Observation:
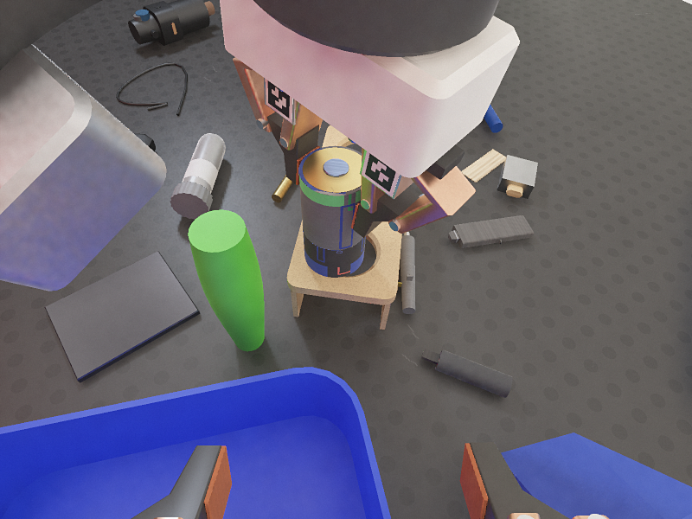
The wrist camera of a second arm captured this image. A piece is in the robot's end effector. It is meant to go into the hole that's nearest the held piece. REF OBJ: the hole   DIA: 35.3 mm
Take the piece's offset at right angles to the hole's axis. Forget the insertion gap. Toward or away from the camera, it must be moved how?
Away from the camera
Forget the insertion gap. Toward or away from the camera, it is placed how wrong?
Too much toward the camera
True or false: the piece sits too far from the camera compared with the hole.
False
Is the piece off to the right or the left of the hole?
It's off to the left.
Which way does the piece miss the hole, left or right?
left
